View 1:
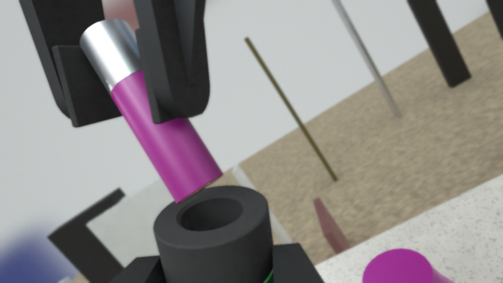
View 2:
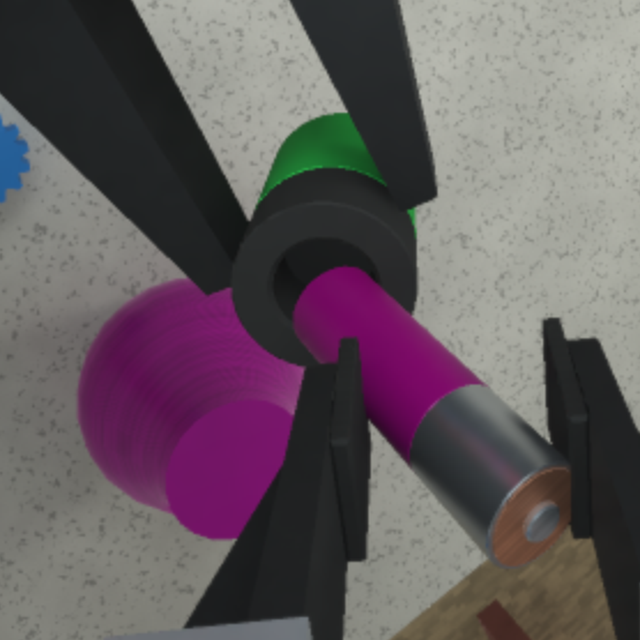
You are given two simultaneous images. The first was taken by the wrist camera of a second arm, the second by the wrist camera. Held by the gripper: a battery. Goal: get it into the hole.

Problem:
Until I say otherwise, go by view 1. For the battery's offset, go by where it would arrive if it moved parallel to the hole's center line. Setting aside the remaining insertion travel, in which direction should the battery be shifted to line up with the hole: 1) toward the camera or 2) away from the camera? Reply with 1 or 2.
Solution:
1

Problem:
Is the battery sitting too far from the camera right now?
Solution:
Yes

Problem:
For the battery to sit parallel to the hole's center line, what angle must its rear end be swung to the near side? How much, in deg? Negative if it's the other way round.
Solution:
+26

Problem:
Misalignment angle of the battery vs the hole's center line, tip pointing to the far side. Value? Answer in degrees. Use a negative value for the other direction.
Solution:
-26

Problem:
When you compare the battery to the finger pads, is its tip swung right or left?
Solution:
right

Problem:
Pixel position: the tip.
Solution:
[201, 189]

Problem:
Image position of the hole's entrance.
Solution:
[211, 210]

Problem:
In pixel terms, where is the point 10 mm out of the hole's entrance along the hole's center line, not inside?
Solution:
[204, 176]

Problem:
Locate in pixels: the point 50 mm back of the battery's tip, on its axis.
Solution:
[105, 36]

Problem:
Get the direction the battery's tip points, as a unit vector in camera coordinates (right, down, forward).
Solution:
[0.54, 0.84, -0.08]

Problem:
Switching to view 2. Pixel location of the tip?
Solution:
[333, 306]

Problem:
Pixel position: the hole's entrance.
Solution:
[324, 289]

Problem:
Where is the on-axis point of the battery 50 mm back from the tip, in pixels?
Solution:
[537, 517]

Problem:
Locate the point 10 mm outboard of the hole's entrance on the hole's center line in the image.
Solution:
[319, 320]

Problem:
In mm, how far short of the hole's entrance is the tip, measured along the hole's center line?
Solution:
5.9 mm

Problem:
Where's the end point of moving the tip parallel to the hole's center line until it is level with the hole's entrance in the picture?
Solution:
[336, 288]

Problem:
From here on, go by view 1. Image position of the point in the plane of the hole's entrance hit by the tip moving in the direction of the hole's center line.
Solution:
[205, 209]

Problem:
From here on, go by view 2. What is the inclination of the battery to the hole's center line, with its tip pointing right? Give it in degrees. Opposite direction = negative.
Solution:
-32
